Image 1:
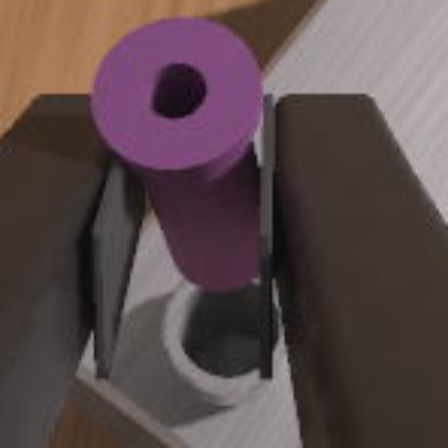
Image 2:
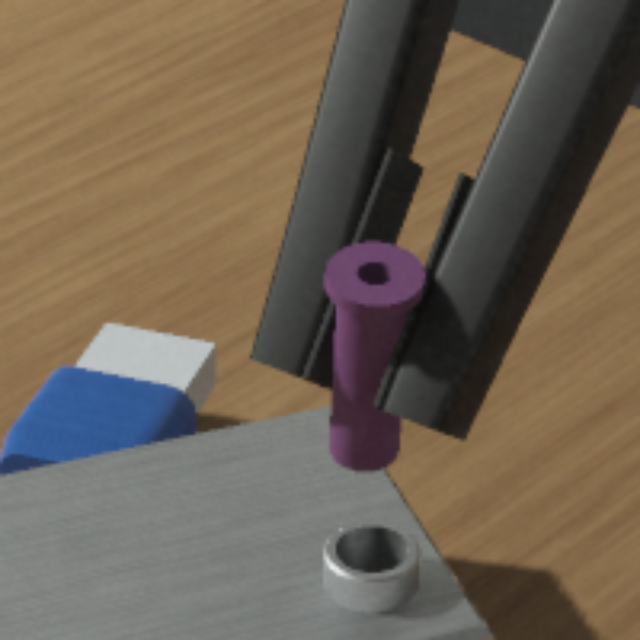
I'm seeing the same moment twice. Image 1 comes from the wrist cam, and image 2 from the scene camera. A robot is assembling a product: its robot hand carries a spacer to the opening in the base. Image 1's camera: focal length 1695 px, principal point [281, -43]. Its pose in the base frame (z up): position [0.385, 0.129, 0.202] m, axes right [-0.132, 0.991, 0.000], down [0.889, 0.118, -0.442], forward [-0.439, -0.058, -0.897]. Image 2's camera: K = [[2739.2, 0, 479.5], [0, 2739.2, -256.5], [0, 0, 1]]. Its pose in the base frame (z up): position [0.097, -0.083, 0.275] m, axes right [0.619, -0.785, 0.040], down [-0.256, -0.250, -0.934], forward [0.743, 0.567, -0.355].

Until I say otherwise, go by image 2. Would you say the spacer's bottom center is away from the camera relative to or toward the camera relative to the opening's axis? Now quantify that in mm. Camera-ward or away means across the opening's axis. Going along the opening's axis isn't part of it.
3 mm toward
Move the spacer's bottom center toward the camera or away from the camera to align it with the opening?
away
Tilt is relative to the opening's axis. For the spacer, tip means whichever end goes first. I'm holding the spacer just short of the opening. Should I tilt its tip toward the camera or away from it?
Toward the camera.
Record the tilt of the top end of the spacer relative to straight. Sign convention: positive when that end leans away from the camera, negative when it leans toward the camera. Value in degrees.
-7°
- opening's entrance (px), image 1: [229, 326]
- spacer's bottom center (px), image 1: [222, 240]
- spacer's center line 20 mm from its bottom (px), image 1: [193, 147]
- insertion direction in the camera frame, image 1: [0.00, 0.44, 0.90]
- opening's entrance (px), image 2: [372, 549]
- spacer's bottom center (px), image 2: [364, 447]
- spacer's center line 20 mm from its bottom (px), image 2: [371, 333]
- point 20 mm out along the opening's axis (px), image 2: [376, 428]
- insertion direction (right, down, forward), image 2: [-0.04, 0.93, 0.36]
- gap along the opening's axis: 19 mm
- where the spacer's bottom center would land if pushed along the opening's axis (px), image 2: [360, 561]
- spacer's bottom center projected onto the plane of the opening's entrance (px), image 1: [228, 295]
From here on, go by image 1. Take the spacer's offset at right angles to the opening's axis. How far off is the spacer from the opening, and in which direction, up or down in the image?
3 mm up
